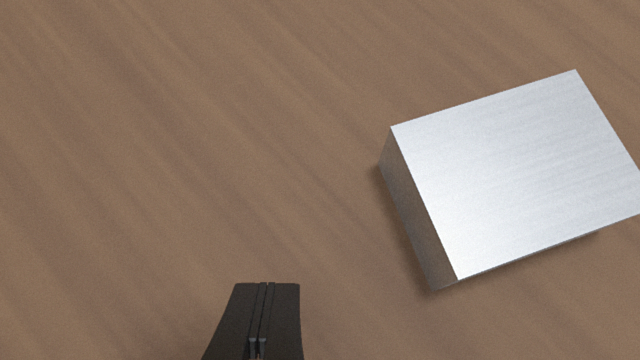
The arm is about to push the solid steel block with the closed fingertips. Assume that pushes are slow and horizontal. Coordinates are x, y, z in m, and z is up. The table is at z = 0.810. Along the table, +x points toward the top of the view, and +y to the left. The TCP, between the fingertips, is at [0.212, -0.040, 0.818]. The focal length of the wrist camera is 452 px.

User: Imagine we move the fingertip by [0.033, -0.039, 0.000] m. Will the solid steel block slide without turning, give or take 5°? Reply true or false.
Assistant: false
